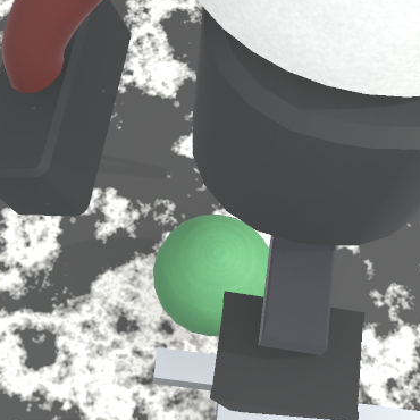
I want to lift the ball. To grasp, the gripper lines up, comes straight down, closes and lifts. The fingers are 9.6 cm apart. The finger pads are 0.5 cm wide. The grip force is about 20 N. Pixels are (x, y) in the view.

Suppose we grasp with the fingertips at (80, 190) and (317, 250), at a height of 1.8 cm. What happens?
A finger catches its edge, and pushes it aside.
